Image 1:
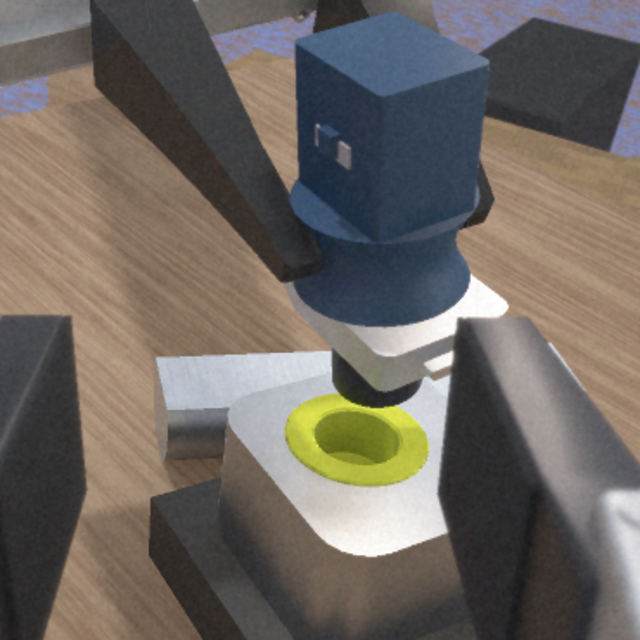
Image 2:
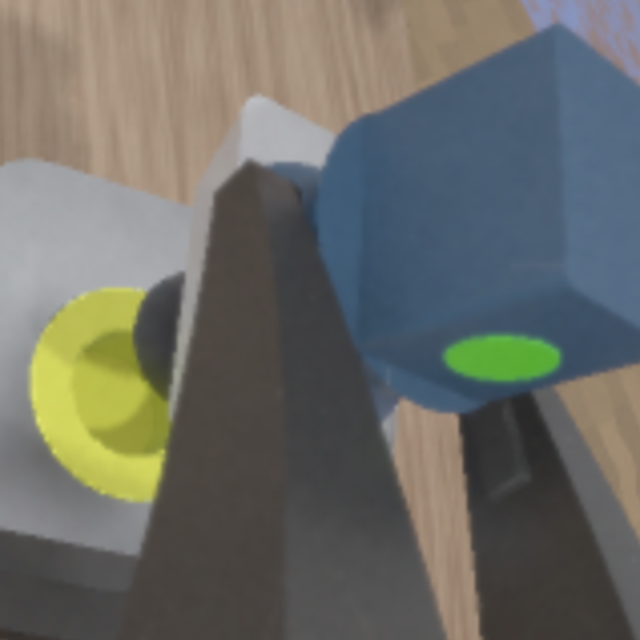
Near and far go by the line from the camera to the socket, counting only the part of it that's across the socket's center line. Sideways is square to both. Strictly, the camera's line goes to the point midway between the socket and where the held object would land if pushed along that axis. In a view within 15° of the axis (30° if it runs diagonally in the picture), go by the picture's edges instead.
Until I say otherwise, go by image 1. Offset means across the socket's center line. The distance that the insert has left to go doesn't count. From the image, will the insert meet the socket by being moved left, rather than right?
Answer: Yes

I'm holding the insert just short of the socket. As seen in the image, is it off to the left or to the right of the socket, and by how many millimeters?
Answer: To the right, 2 mm

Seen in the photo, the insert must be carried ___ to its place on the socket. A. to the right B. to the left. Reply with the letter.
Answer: B

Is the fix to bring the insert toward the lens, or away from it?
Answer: Away from the lens, 2 mm.

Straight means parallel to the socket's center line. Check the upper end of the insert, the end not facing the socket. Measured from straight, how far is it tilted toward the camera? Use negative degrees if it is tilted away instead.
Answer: 5°

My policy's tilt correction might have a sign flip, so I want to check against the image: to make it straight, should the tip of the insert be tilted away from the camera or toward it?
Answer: The tip should be tilted toward the camera.

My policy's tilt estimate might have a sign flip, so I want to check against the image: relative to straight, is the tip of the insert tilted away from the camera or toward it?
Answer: The tip is tilted away from the camera.

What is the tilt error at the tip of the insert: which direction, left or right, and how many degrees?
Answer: Right, 8°

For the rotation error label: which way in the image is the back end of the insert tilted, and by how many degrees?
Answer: Left, 8°

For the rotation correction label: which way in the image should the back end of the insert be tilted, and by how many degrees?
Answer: Right, 8°
